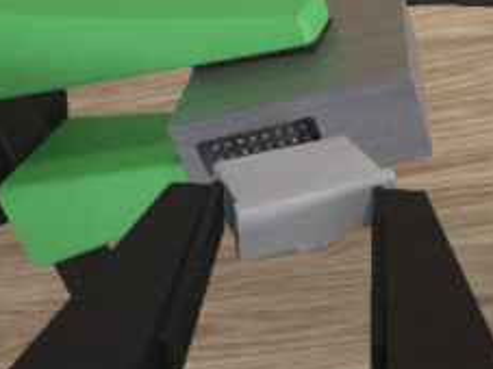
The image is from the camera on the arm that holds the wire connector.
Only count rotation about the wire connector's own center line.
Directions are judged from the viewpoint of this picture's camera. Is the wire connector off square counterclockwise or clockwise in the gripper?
Counterclockwise
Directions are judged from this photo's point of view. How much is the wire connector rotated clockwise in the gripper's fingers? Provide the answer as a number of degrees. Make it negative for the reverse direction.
-2
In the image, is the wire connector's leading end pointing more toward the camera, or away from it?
Away
